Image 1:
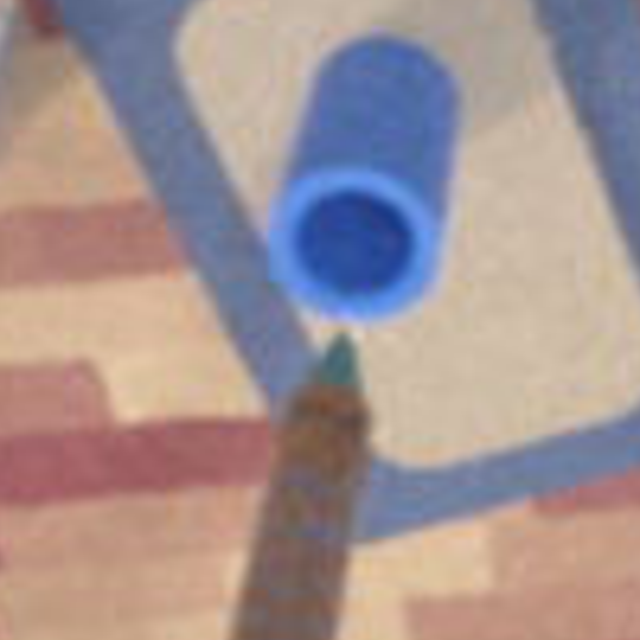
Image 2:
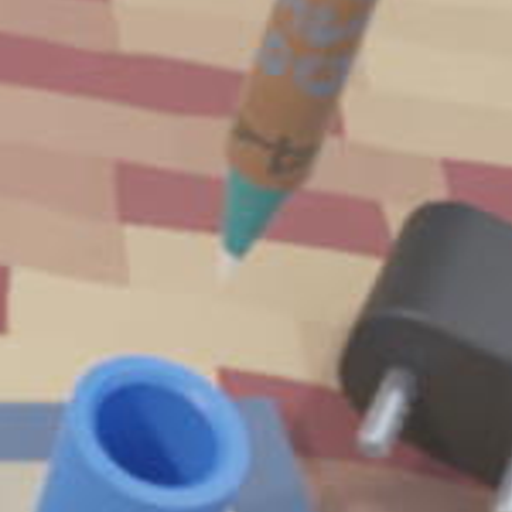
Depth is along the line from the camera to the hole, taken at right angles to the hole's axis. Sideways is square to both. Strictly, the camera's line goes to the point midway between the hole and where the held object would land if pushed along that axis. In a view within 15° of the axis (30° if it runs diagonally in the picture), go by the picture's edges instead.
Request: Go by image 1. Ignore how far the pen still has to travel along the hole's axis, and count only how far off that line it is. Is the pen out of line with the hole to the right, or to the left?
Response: right

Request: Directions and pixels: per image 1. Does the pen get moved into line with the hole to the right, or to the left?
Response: left

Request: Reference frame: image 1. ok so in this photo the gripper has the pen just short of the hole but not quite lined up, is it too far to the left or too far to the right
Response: too far to the right

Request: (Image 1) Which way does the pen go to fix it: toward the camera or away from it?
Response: Away from the camera, 4.5 mm.

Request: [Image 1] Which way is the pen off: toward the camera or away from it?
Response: Toward the camera, 4.5 mm.

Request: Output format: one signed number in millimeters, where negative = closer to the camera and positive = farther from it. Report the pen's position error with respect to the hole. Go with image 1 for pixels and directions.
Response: -4.5
